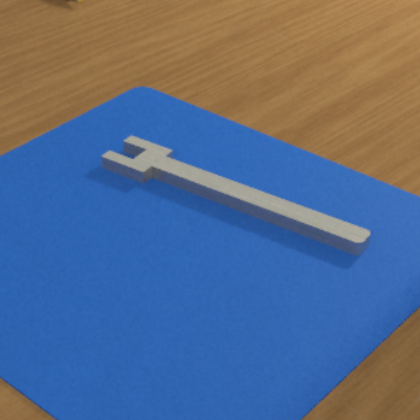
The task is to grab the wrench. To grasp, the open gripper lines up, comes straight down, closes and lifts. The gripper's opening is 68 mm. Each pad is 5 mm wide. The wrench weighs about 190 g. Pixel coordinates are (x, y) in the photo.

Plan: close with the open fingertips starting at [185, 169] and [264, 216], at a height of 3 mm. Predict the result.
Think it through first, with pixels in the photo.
Way in: a finger hits the wrench at [271, 207].
Answer: A finger hits the wrench on the way in.
